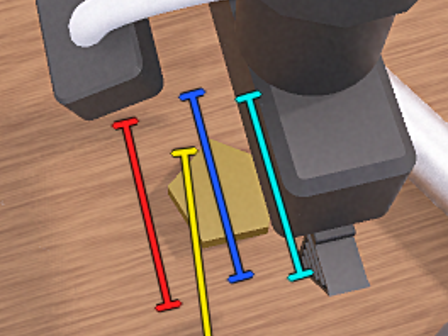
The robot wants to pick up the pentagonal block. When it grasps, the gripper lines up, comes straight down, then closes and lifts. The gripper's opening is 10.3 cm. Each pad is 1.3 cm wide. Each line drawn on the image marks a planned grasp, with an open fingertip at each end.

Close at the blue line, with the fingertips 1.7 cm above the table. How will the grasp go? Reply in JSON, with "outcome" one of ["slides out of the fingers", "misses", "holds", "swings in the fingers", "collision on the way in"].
{"outcome": "misses"}
